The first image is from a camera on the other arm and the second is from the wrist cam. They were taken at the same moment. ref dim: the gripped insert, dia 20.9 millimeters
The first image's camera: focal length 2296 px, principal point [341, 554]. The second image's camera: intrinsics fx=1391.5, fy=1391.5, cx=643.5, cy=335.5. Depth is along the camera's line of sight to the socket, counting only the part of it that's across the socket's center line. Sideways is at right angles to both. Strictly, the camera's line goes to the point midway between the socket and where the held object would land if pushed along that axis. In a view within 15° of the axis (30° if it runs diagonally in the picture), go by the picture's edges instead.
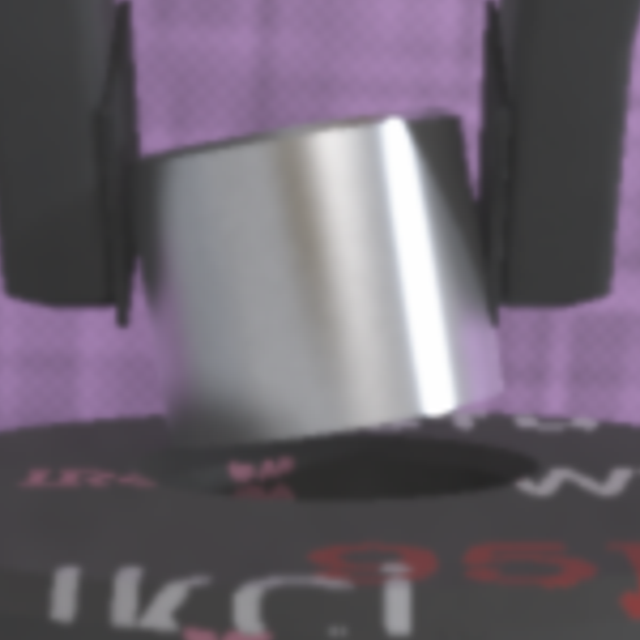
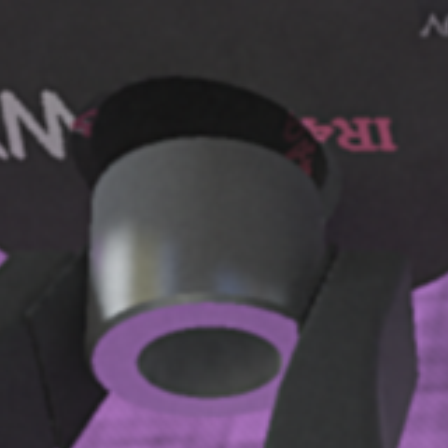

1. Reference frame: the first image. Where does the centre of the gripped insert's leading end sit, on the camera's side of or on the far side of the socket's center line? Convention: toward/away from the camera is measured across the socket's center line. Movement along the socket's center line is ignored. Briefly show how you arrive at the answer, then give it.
The first image: leading end at [336, 415], socket at [335, 464]
The second image: leading end at [210, 208], socket at [208, 169]
Let g be the gap along the axis, d the offset away from the first image's camera, and s the offset to the right in the first image
s ≈ 0.0 mm
In the first image it looks 3.0 mm out along the axis: 0.99 g + 0.16 d = 3.0
In the second image it looks 3.6 mm out along the axis: 0.78 g + 0.58 d + 0.24 s = 3.6
Solving: g = 2.6 mm, d = 2.7 mm
Answer: far side
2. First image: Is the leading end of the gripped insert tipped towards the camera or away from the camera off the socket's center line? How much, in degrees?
towards, 3 deg
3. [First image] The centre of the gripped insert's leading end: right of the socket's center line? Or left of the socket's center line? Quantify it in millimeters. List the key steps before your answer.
Leading end at [336, 415], socket at [335, 464]
Gap along the axis ≈ 2.6 mm
Pushed straight in, it lands at [336, 457]
Its miss has a component of 0.7 px right
Scale that way ≈ 16.26 px/mm
Offset = 0.7 / 16.26 = 0.0 mm
Answer: 0.0 mm
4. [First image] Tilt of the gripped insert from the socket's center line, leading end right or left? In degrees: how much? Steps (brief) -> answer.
Leading end at [336, 415]
10 mm back along its center line: [310, 254]
If it were straight, that would be at [336, 253]
The difference has a component of 26.4 px left
At about 16.38 px/mm, that's 26.4 / 16.38 = 1.6 mm
Its rear end leans asin(1.6 / 10) = 9° that way, so its leading end points right
Answer: right, 9 deg
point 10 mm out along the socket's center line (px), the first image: [335, 300]
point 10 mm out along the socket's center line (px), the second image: [189, 252]
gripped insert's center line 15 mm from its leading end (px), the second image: [210, 341]
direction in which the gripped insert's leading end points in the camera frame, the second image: [-0.16, -0.84, 0.51]
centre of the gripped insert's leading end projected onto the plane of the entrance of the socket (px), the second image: [215, 187]
